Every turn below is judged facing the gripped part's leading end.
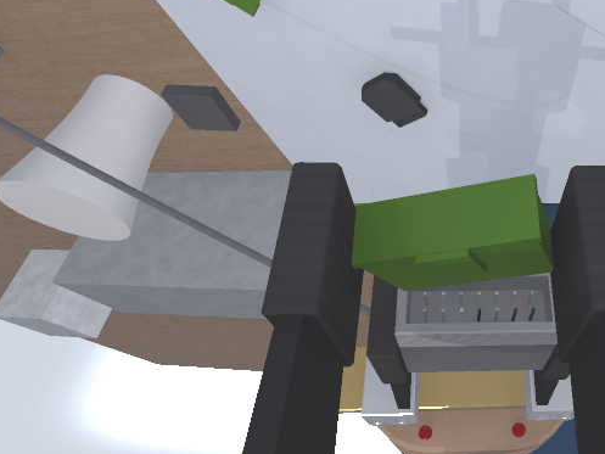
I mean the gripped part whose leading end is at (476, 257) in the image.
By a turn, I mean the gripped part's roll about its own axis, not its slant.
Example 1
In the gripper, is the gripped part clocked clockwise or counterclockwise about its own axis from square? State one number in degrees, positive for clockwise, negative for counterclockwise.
2
